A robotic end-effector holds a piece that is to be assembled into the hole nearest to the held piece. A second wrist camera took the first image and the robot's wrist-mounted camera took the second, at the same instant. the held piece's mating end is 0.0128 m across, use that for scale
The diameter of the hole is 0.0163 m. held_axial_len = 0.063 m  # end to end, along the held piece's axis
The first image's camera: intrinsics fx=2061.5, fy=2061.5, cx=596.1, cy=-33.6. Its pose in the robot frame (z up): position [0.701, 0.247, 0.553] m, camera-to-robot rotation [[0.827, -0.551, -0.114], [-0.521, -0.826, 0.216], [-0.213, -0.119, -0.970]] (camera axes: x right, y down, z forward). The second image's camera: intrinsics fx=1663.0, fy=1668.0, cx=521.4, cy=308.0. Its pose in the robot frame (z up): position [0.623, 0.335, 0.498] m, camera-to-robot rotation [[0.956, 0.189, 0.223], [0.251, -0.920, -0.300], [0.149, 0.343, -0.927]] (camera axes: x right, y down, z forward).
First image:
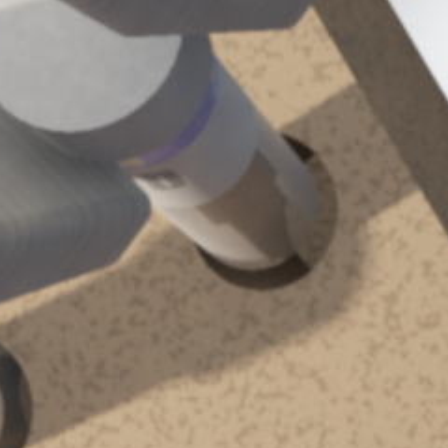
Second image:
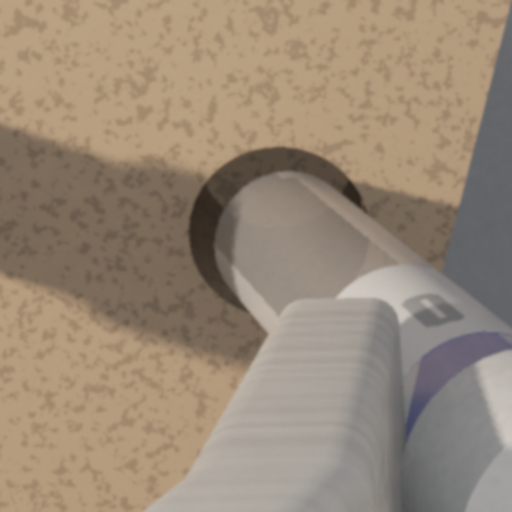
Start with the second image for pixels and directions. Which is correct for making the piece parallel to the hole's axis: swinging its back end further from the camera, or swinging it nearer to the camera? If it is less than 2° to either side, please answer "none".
none
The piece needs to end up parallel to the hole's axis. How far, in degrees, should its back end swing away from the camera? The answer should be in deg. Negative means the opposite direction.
1
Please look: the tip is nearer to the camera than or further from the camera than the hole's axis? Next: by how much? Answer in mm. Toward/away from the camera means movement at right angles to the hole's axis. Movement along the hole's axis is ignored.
Nearer, 0.1 mm
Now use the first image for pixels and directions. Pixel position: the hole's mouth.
(262, 210)
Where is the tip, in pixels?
(257, 208)
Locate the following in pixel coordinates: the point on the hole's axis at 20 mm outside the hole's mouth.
(183, 209)
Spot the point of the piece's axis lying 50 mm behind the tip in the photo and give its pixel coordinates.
(126, 77)
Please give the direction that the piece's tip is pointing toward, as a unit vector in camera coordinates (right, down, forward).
[0.05, 0.32, 0.95]
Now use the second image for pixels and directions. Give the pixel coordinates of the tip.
(282, 238)
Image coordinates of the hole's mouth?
(279, 233)
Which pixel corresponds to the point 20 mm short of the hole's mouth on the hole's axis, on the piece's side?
(283, 309)
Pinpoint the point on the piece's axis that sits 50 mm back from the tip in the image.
(495, 444)
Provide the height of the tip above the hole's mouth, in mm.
1.6 mm
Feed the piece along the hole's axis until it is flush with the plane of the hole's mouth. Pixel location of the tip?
(282, 233)
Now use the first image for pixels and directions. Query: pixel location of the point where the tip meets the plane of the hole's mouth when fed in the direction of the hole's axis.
(263, 208)
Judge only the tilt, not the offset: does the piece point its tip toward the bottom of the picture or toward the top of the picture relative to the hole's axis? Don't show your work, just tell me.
Down
